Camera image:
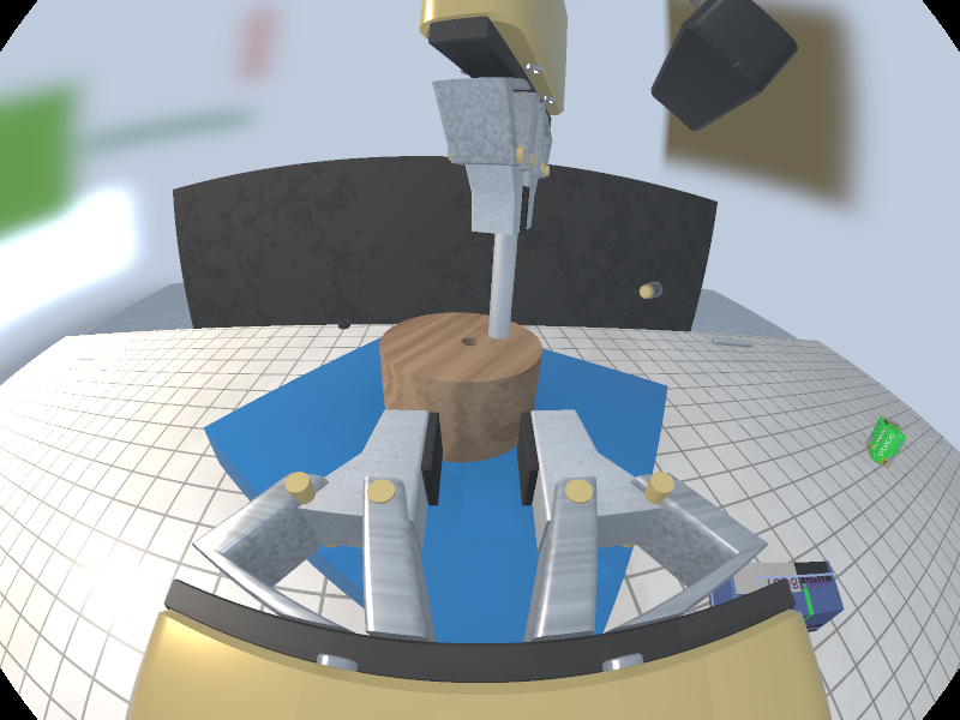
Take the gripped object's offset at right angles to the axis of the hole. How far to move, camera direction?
9.0 mm away from the camera.
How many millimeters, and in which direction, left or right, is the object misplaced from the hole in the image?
10.3 mm, right
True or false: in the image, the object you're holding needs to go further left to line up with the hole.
True
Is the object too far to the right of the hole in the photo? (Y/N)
Y
